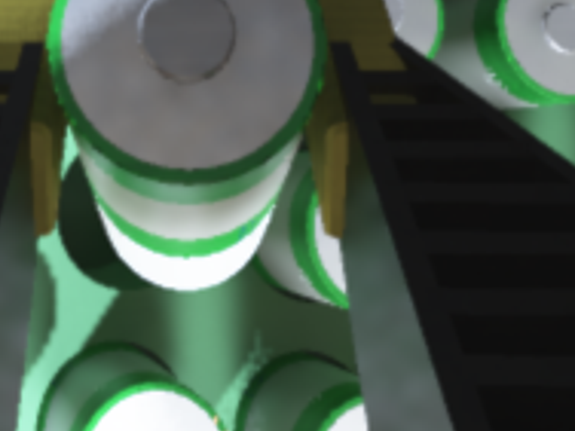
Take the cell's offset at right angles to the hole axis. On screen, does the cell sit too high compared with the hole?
Yes

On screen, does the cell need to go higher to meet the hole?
No

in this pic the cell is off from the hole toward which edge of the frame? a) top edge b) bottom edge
a

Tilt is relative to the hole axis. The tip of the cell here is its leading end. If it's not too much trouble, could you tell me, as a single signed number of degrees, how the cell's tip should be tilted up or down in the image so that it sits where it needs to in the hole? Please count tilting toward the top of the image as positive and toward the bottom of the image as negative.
+10.3°

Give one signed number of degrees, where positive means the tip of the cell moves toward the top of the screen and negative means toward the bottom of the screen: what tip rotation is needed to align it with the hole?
10.3

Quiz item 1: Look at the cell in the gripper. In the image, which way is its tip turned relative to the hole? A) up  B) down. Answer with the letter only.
B

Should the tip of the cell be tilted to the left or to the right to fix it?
The tip should be tilted to the left.

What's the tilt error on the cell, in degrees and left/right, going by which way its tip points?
12.9° right
